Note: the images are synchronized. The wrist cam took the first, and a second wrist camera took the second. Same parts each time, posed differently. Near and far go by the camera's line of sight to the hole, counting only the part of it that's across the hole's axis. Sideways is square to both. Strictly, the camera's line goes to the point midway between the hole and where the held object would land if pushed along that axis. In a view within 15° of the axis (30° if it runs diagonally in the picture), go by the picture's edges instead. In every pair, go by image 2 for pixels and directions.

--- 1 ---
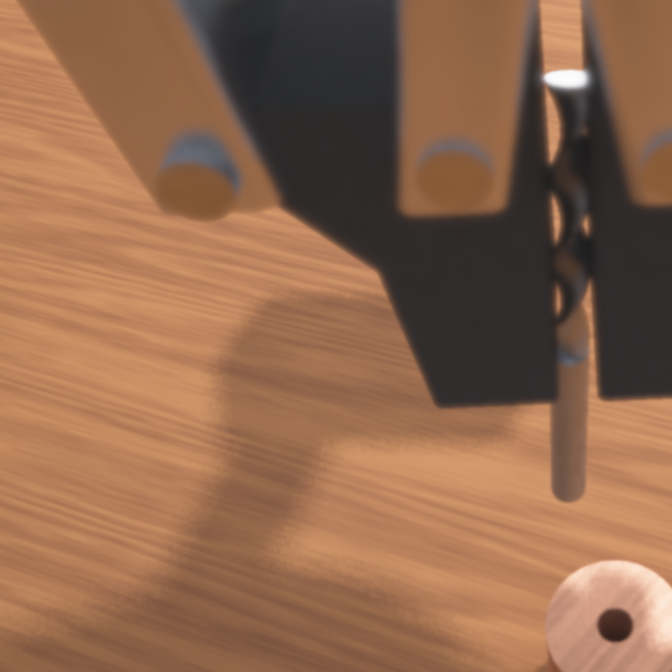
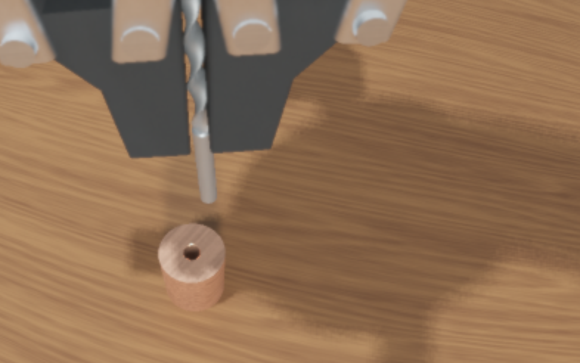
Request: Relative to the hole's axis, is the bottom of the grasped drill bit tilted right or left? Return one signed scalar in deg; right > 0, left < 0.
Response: 2
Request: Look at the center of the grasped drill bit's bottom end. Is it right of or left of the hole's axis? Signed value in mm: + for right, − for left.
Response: 5
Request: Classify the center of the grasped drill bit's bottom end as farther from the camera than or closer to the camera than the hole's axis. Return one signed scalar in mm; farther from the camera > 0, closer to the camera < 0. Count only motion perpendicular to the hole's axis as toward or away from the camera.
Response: -1
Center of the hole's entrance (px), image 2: x=191, y=252

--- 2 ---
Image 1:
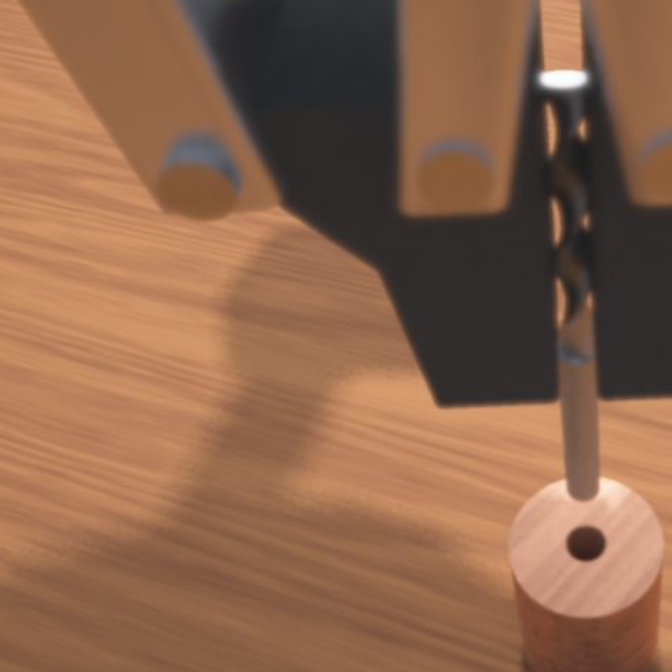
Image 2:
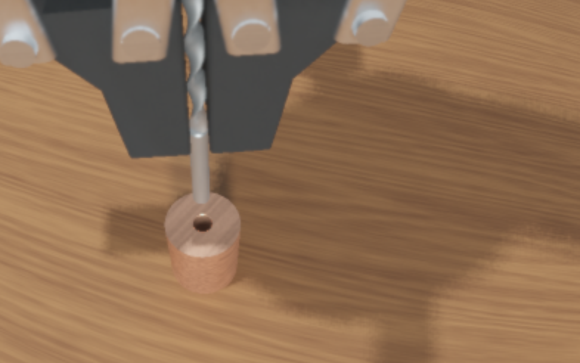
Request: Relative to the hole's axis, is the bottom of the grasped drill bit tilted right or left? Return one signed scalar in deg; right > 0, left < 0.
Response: 0
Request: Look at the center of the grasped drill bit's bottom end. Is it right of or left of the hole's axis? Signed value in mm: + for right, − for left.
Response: 0
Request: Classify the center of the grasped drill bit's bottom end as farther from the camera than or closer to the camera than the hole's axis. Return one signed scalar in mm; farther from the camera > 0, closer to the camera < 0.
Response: 0
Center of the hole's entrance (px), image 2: x=202, y=223

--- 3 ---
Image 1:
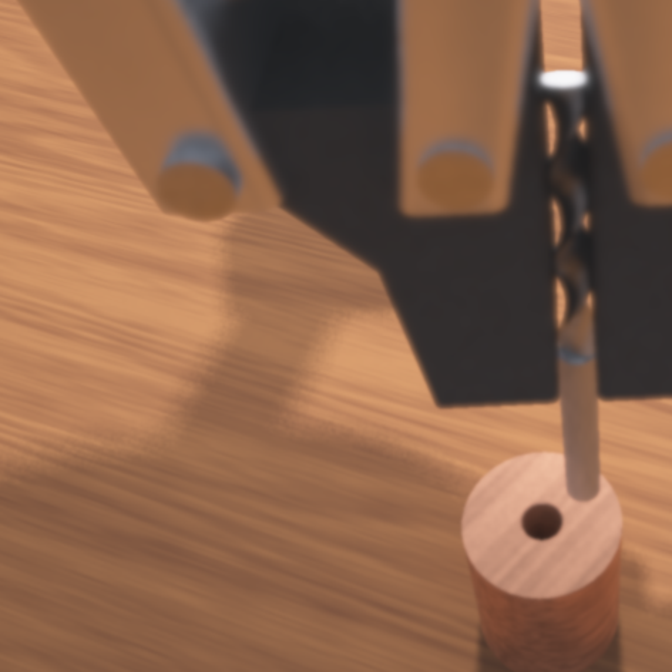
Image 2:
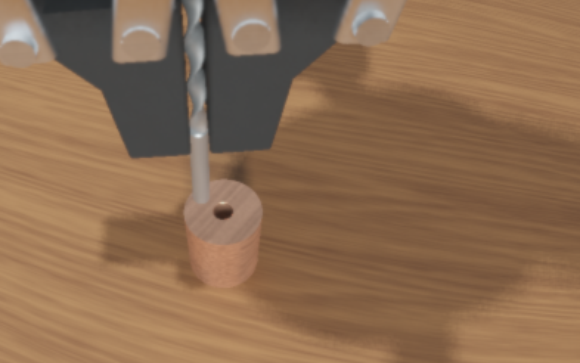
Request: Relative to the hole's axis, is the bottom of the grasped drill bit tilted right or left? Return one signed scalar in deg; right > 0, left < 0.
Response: -1
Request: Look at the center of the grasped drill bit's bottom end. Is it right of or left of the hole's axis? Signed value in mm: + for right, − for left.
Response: -5
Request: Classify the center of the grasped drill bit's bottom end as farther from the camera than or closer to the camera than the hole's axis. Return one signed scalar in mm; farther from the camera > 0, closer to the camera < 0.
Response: 0
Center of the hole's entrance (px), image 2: x=223, y=210

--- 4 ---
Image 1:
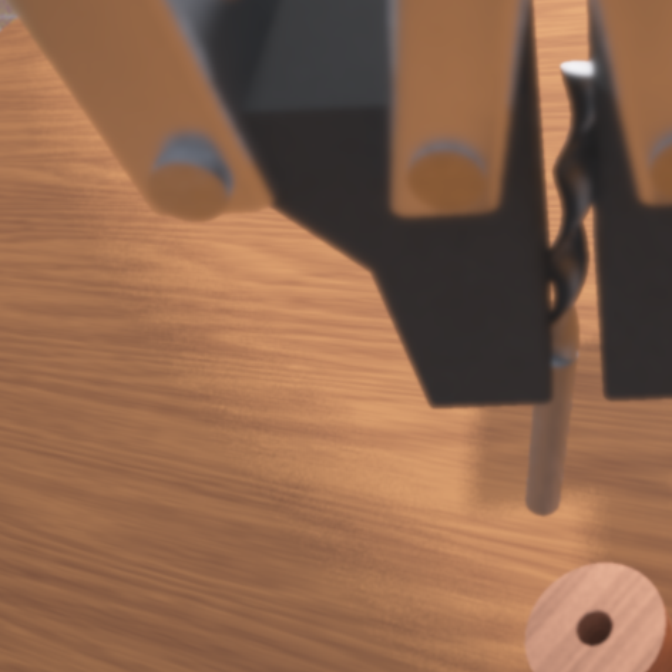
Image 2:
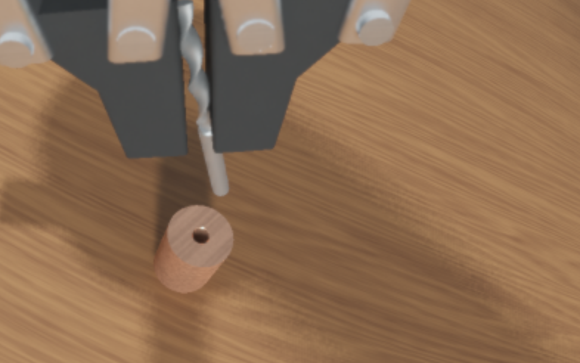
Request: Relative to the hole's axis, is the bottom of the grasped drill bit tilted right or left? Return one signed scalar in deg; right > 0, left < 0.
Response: 19
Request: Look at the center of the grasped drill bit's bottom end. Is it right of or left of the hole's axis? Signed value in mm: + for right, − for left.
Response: -1
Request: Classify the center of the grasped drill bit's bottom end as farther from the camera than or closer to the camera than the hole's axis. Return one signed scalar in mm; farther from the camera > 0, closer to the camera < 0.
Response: -1
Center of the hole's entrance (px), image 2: x=200, y=235

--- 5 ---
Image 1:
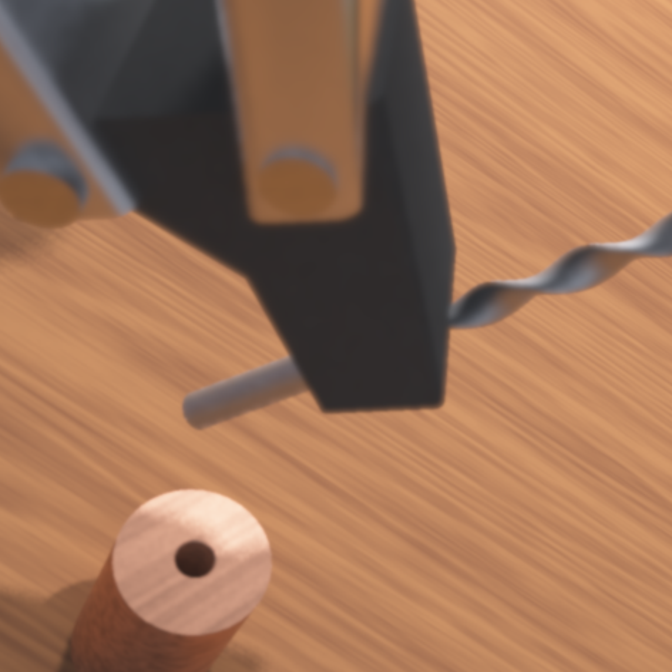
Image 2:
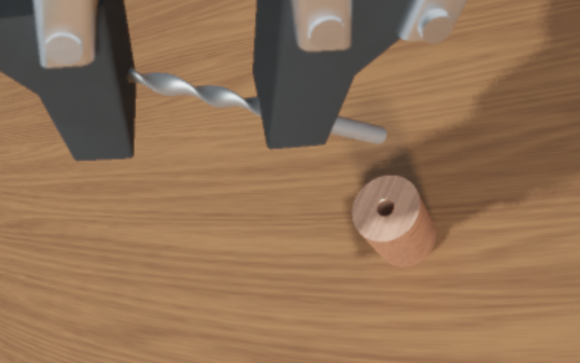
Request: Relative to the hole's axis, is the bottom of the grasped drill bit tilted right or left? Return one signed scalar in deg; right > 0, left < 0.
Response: 34
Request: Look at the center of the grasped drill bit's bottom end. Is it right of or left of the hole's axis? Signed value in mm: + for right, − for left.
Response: 8
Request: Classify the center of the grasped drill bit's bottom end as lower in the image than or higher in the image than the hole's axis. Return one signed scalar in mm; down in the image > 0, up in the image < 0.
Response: -1
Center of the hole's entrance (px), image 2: x=385, y=207
